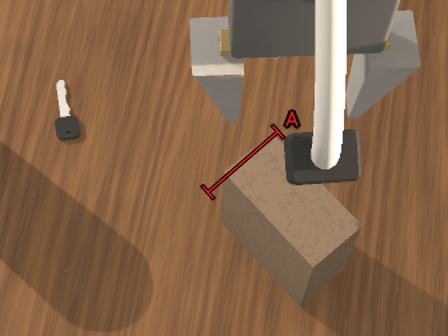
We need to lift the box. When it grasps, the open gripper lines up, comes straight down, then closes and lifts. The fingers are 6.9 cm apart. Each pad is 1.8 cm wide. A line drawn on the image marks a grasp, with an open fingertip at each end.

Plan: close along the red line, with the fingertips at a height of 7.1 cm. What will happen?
It's held firmly, and lifts cleanly.
